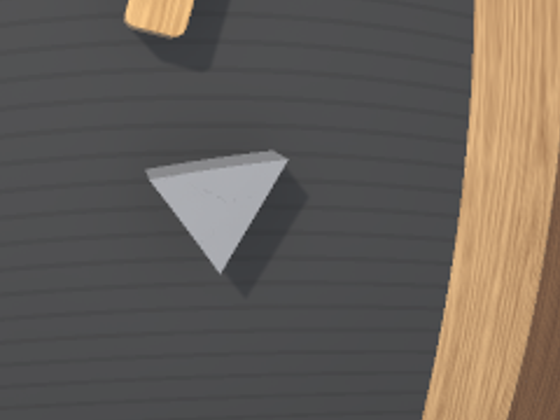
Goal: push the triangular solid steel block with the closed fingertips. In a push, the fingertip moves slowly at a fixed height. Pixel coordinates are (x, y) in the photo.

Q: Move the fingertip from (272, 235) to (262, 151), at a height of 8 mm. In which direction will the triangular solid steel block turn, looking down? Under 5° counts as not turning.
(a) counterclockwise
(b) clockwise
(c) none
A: a
